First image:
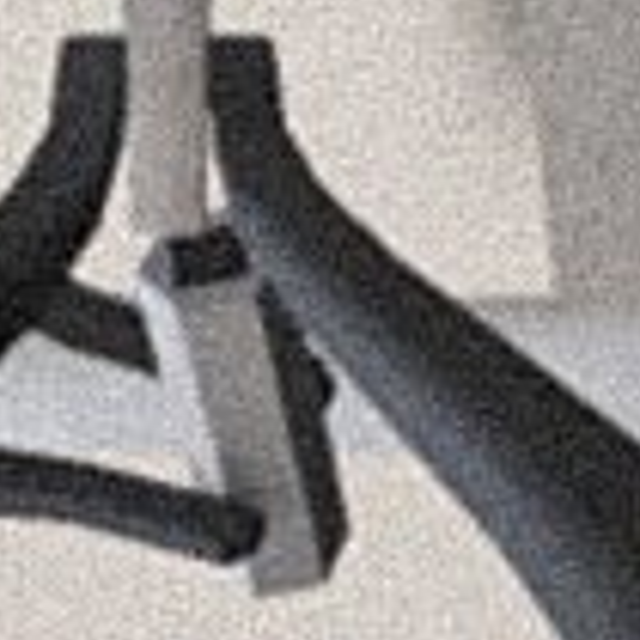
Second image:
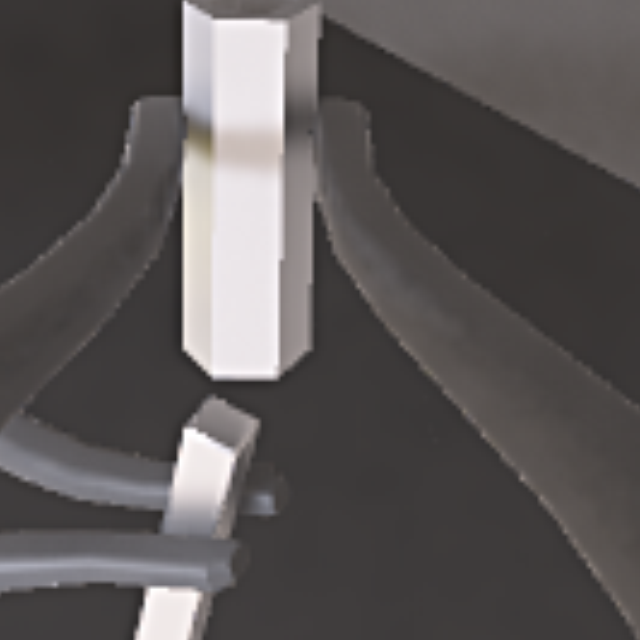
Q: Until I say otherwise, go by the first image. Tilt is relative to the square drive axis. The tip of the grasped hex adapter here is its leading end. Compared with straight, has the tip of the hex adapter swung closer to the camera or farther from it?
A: farther

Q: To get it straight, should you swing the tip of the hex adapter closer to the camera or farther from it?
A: closer

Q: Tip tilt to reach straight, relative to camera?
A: 15.6° toward the camera.

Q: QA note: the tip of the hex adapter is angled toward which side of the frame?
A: Left

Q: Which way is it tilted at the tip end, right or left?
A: left

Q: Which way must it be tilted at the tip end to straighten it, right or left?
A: right

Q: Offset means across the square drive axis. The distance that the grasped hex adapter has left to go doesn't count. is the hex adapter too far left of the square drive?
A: no

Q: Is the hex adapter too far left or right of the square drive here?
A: right
